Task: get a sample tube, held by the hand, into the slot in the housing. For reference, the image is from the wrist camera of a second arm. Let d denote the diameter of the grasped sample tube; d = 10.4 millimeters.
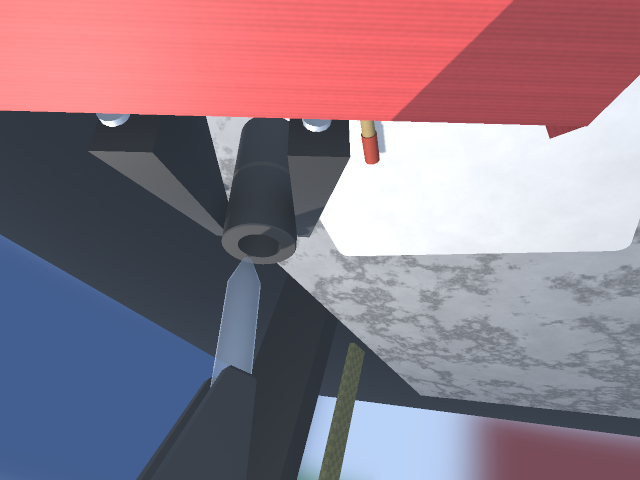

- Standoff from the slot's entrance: 1.2 mm
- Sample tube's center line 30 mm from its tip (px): [235, 347]
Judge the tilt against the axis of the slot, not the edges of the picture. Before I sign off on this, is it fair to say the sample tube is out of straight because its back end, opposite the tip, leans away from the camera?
No
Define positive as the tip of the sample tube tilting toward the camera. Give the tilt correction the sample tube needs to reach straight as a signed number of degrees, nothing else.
2
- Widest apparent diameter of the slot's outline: 43 px
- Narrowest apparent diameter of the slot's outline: 23 px
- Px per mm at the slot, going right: 3.1
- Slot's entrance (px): [259, 246]
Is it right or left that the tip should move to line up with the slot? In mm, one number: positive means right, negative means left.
3.3
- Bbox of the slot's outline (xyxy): [237, 234, 280, 257]
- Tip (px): [247, 259]
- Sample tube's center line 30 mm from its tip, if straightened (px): [235, 348]
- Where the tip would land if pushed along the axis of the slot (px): [247, 256]
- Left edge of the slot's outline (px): [237, 243]
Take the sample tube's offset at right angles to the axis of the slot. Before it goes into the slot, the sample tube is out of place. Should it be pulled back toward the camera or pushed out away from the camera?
Pulled back
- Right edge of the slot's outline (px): [280, 248]
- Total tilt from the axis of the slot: 2 degrees
